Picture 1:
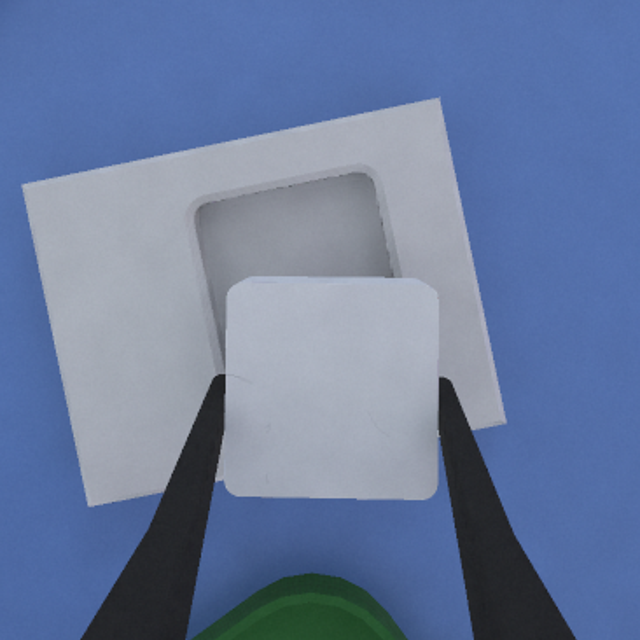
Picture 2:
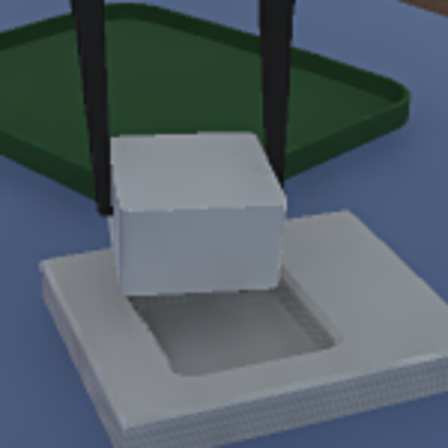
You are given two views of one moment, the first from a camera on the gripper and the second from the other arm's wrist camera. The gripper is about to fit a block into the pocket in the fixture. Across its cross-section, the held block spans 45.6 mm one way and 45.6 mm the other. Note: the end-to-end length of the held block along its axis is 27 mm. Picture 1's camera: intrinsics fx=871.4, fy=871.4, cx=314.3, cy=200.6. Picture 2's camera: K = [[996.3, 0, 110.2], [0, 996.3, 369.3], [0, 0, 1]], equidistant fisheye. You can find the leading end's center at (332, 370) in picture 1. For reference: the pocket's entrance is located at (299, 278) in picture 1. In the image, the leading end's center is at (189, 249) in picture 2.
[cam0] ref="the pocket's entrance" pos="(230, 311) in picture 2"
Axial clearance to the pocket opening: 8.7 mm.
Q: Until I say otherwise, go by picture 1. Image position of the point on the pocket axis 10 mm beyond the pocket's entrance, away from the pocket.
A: (297, 282)
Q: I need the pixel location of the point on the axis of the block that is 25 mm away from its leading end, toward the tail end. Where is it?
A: (331, 388)
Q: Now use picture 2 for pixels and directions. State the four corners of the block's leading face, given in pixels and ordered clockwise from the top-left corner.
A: (106, 214), (248, 208), (280, 288), (120, 297)
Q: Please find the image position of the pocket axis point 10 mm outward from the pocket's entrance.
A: (231, 281)
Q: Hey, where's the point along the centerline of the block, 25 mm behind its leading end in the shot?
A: (192, 175)
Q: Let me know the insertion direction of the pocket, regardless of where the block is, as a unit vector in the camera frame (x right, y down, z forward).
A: [0.02, 0.80, 0.60]
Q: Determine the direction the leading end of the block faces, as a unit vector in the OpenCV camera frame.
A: [0.01, 0.78, 0.63]
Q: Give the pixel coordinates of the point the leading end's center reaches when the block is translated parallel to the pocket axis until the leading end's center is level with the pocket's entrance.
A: (188, 274)
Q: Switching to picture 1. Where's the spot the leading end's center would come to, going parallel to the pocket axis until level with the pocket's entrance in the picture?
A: (332, 363)
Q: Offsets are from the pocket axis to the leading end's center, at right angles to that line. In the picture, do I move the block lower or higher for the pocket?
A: Move it higher in the picture.
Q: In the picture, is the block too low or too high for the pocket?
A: It's too low in the picture.
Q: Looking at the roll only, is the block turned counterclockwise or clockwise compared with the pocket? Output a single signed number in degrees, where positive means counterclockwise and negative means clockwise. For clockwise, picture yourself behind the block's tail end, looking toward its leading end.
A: -12
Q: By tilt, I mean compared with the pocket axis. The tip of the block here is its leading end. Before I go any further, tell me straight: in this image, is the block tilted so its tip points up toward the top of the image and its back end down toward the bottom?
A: No
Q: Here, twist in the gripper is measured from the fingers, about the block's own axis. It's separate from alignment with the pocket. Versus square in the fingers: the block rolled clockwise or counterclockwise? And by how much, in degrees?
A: 0°
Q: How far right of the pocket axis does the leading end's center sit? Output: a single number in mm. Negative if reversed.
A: 8.5
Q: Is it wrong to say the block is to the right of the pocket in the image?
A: No
